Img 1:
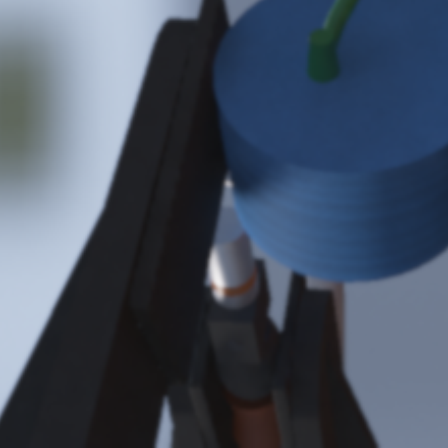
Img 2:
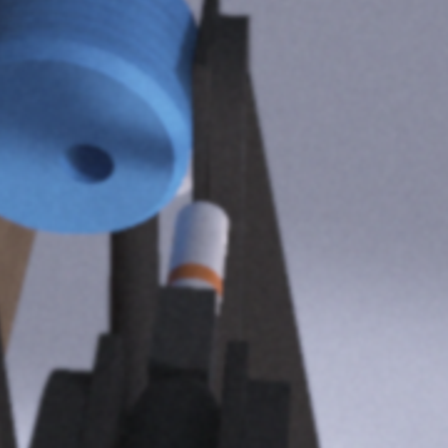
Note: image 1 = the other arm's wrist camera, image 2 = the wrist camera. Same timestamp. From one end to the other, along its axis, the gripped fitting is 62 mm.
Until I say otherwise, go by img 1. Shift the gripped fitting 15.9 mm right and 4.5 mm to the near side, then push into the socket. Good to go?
Yes. It's already straight, so go ahead.
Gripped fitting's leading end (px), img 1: [223, 225]
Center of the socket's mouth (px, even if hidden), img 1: [331, 189]
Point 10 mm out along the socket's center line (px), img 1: [334, 231]
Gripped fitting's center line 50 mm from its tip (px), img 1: [257, 390]
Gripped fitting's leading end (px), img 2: [201, 220]
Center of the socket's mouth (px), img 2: [87, 164]
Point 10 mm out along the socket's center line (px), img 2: [76, 215]
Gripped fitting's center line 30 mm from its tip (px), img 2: [178, 402]
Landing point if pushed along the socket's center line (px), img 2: [207, 168]
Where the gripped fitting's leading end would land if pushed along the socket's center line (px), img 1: [215, 182]
